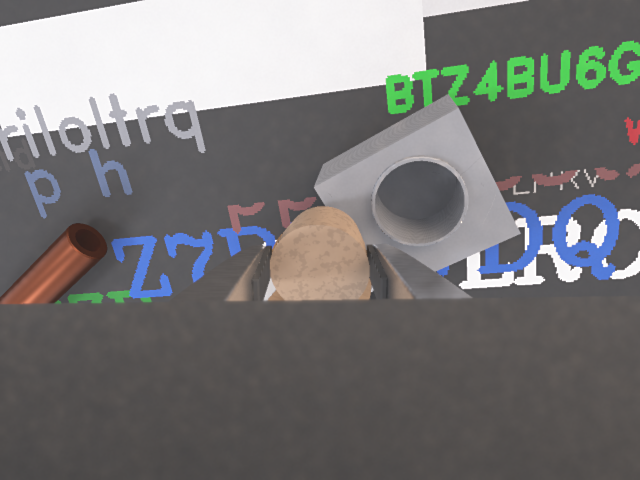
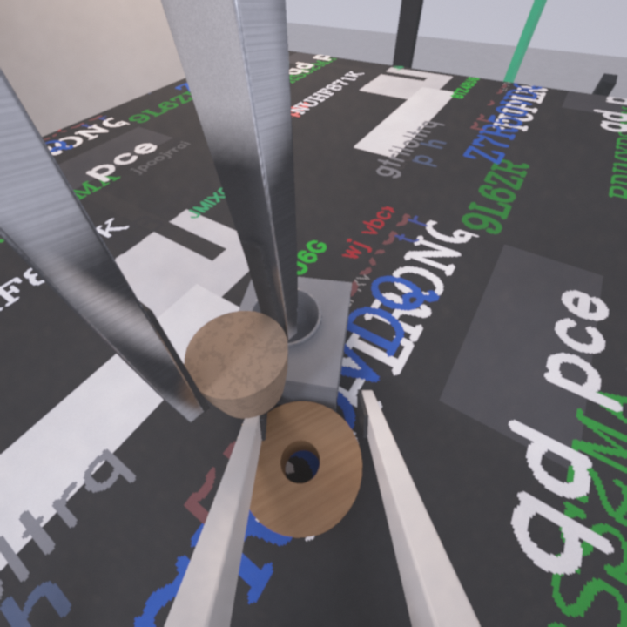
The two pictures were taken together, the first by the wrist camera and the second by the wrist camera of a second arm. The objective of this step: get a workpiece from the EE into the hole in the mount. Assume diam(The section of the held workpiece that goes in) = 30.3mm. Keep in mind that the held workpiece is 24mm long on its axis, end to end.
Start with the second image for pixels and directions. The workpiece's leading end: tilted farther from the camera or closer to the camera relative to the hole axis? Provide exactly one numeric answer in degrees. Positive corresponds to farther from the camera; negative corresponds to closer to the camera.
-1
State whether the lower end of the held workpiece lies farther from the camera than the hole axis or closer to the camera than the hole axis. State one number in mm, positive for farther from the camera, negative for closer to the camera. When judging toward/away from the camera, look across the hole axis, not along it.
-28.6
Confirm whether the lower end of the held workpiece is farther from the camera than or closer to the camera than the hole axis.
Closer
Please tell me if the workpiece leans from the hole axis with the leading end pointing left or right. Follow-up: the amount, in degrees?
Left, 2°
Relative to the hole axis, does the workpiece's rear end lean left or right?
Right
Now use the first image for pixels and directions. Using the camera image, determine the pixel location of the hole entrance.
x=419, y=203
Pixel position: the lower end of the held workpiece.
x=324, y=240
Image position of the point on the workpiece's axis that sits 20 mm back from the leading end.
x=320, y=265
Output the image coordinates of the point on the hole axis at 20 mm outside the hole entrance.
x=423, y=225
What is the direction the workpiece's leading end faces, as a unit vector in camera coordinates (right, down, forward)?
[0.08, -0.41, 0.91]
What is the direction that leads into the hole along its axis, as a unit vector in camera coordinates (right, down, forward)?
[0.13, -0.41, 0.90]
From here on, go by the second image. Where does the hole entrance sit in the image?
x=284, y=314
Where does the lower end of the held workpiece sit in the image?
x=249, y=383
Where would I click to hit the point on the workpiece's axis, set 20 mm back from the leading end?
x=239, y=356
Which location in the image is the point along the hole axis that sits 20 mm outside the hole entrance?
x=279, y=284
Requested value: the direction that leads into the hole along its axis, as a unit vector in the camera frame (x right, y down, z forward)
[0.04, 0.59, 0.80]
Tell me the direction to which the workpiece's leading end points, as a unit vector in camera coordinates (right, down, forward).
[0.00, 0.62, 0.78]
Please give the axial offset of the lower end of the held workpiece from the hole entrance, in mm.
3.1 mm
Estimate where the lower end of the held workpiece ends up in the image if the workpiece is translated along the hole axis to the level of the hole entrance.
x=251, y=386
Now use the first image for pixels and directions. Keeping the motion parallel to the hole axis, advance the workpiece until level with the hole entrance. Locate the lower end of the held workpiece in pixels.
x=325, y=236
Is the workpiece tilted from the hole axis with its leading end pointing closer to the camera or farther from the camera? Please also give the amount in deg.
0°
